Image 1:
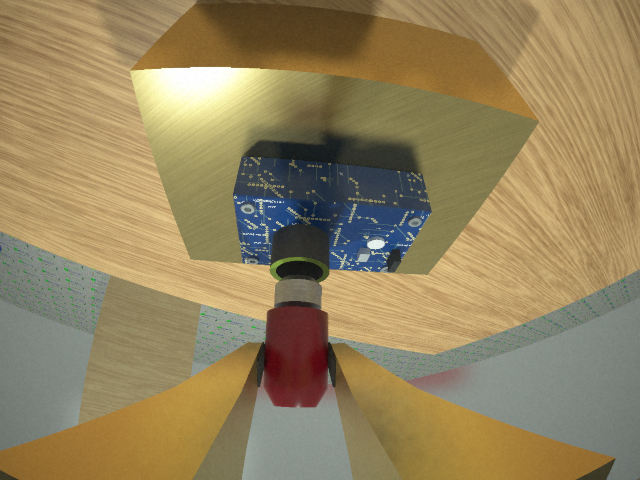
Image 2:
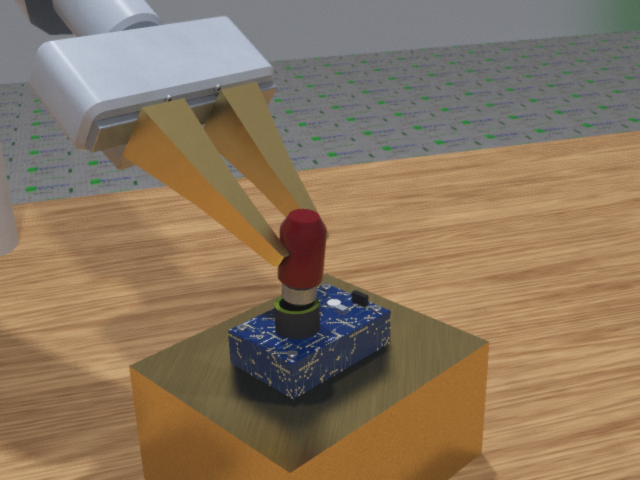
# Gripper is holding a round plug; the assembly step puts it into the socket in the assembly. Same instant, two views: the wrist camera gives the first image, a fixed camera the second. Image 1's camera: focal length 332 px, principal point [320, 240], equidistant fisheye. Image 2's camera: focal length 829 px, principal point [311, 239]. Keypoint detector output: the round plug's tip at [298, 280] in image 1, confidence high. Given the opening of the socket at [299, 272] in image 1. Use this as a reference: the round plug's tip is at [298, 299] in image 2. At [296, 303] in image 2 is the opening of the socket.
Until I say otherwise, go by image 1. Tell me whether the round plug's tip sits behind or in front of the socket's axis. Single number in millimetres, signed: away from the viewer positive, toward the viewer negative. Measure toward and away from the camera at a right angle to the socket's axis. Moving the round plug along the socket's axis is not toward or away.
1.8
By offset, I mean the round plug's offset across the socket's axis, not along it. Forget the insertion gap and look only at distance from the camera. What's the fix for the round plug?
Move it toward the camera.
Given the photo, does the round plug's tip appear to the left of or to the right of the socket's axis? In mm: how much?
left, 0.2 mm
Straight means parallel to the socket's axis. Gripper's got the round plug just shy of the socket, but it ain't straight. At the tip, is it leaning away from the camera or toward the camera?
Toward
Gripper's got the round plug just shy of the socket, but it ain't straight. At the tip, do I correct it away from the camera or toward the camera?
Away
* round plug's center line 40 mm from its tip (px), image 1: [295, 382]
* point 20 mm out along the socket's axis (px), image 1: [297, 319]
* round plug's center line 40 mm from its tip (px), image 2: [303, 232]
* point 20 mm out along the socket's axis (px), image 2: [295, 268]
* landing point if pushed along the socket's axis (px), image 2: [298, 304]
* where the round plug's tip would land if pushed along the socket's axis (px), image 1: [299, 274]
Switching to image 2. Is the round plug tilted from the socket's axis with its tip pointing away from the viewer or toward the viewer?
away
